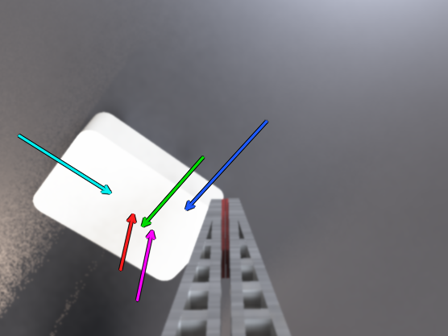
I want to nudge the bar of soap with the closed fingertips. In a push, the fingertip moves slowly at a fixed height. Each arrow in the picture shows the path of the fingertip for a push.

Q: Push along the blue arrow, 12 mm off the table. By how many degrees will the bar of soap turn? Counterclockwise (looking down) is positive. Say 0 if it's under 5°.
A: -21
